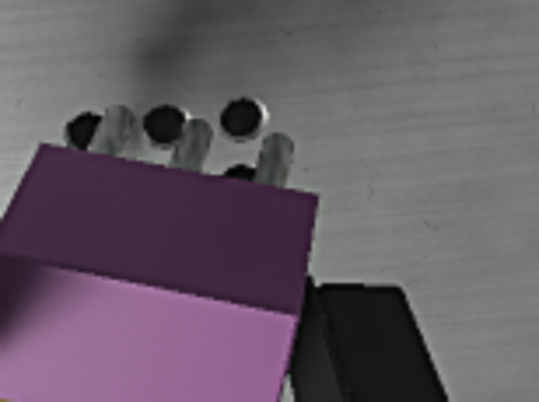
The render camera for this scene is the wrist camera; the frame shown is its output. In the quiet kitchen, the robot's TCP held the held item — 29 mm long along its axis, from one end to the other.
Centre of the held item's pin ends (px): (193, 164)
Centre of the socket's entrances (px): (167, 160)
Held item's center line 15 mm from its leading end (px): (164, 256)
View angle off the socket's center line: 31 degrees
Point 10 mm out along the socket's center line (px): (180, 210)
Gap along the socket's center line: 5.6 mm
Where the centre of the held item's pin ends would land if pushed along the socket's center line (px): (185, 137)
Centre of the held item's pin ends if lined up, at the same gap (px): (174, 187)
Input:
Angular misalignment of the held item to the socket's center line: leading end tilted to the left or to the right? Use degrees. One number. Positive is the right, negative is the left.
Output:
19
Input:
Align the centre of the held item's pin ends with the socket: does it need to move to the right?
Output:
No
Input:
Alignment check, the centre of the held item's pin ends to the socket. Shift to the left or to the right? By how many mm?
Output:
2.5 mm left
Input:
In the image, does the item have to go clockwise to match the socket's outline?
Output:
No.
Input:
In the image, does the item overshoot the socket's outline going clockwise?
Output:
Yes.
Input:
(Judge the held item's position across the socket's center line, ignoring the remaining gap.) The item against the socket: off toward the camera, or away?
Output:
toward the camera
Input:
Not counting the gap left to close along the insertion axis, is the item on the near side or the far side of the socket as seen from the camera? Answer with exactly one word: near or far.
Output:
near
